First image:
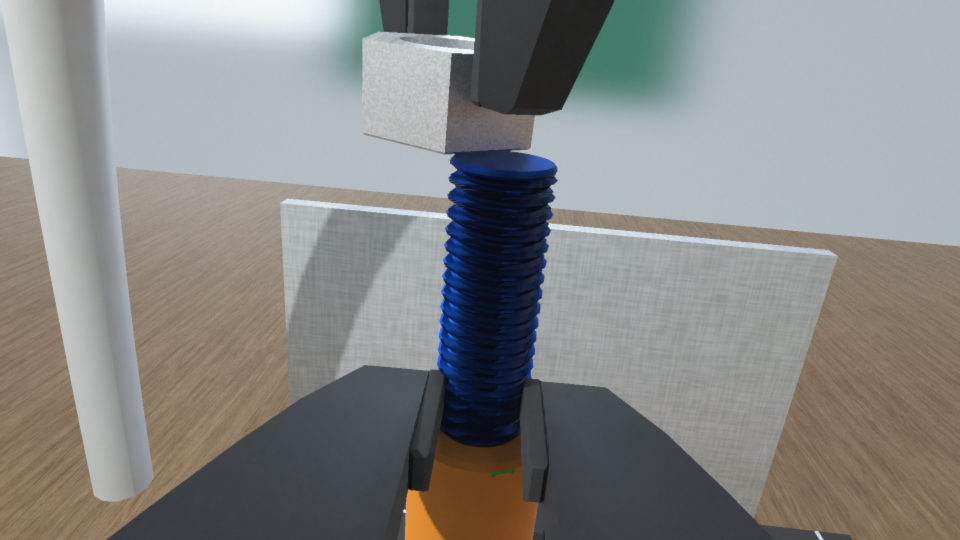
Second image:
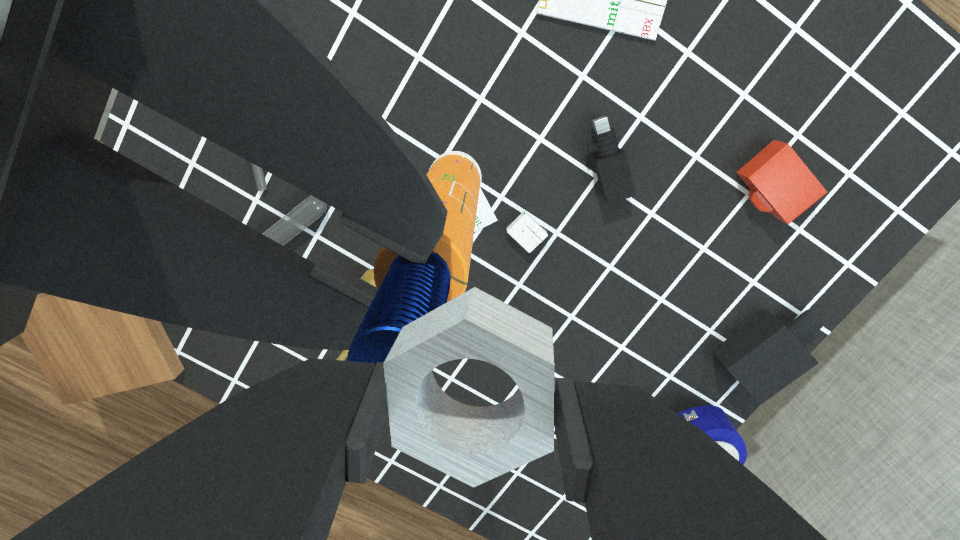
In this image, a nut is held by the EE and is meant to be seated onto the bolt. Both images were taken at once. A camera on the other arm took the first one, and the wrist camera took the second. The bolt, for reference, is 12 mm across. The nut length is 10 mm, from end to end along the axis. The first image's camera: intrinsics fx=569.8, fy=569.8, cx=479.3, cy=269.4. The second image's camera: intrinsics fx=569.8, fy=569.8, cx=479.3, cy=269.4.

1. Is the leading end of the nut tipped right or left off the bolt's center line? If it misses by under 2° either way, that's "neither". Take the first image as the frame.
neither
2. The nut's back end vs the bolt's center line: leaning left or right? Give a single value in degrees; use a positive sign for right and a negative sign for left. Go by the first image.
+1
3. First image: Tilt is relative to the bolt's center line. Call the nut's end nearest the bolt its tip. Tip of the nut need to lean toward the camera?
Yes
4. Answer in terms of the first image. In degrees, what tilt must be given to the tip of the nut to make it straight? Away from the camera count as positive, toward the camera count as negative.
-4°
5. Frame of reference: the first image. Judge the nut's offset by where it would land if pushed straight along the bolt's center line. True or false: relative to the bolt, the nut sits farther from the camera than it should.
True
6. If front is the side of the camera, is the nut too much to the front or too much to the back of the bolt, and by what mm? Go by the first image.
Too much to the back, 10 mm.
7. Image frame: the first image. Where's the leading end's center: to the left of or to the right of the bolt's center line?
left
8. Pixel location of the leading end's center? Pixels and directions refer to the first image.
[448, 131]
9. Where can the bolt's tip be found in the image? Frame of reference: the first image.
[504, 159]
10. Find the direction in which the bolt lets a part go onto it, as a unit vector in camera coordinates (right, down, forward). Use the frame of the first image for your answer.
[-0.08, 0.92, 0.38]
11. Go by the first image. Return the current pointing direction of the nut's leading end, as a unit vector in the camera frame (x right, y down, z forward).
[-0.09, 0.89, 0.44]
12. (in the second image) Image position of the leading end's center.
[478, 365]
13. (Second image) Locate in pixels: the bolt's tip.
[388, 366]
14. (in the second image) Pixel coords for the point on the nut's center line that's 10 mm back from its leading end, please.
[469, 406]
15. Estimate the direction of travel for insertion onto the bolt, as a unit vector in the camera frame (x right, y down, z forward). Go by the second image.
[0.03, -0.34, 0.94]
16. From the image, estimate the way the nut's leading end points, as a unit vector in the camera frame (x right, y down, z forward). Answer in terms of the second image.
[0.10, -0.32, 0.94]
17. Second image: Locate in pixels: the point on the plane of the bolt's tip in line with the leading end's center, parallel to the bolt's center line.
[478, 361]
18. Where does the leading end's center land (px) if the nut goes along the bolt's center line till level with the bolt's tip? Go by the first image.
[448, 139]
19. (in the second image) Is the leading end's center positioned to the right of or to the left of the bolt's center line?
right
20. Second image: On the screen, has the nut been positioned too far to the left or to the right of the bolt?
It has been positioned too far to the right.
